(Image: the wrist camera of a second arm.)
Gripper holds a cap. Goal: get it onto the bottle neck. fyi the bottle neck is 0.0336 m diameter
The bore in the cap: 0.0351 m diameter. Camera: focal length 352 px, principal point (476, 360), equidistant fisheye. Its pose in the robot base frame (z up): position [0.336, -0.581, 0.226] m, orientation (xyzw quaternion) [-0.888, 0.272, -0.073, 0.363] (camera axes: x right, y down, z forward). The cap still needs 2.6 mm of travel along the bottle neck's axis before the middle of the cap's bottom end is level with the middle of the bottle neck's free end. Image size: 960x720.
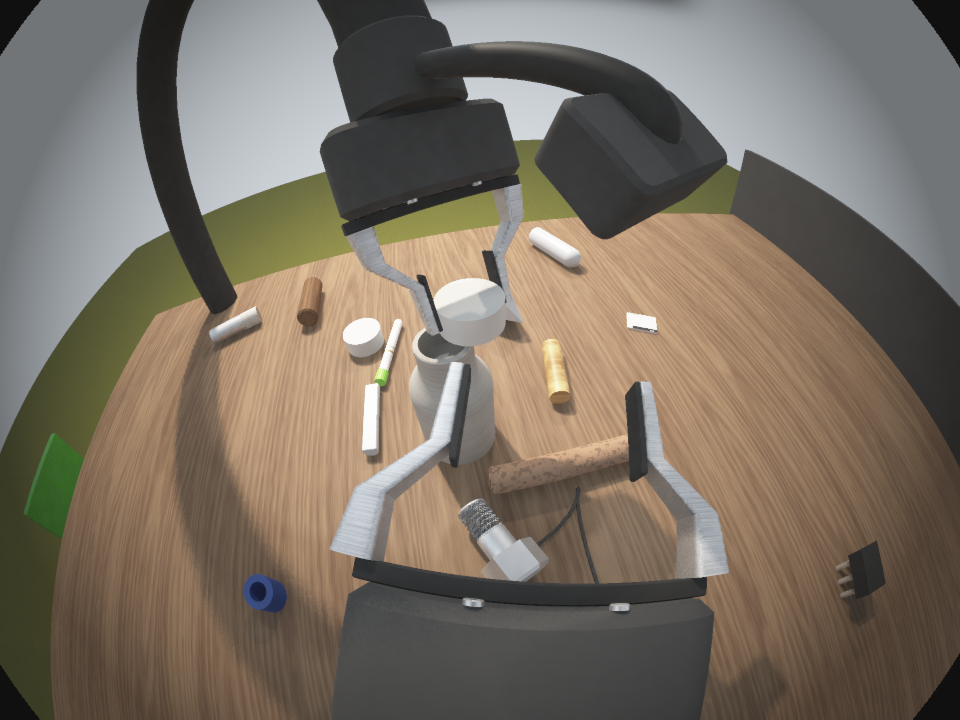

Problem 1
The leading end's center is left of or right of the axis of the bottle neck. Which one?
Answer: Right
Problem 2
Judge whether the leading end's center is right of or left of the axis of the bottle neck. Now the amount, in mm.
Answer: 17.3 mm right
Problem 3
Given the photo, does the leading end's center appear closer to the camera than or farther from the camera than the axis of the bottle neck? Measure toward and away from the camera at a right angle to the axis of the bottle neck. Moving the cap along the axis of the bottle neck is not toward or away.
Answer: Farther
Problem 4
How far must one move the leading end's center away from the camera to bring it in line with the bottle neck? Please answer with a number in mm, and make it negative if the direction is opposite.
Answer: -8.4
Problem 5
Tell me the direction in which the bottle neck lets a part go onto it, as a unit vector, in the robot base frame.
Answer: [0.00, 0.00, -1.00]
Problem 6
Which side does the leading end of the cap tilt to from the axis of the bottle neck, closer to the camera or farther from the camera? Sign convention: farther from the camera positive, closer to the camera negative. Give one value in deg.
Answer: 0.0
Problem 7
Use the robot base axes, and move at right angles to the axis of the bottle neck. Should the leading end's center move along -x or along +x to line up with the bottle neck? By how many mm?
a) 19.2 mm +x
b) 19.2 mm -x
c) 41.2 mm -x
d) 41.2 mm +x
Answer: b
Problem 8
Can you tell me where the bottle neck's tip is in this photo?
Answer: (442, 340)
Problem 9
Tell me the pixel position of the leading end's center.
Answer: (471, 323)
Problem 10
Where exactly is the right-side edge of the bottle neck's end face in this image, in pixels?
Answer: (471, 336)
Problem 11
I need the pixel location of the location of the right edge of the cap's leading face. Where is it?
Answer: (504, 318)
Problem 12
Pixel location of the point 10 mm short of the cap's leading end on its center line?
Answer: (470, 309)
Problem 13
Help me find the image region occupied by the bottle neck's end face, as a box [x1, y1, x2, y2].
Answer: [413, 321, 471, 362]
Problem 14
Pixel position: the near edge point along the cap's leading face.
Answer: (476, 346)
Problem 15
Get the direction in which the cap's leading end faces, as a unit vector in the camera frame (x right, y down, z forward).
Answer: [0.07, 0.68, 0.73]
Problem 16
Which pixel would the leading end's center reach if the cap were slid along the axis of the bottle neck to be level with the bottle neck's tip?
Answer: (471, 326)
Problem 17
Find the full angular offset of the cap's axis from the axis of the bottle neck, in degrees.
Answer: 0.0
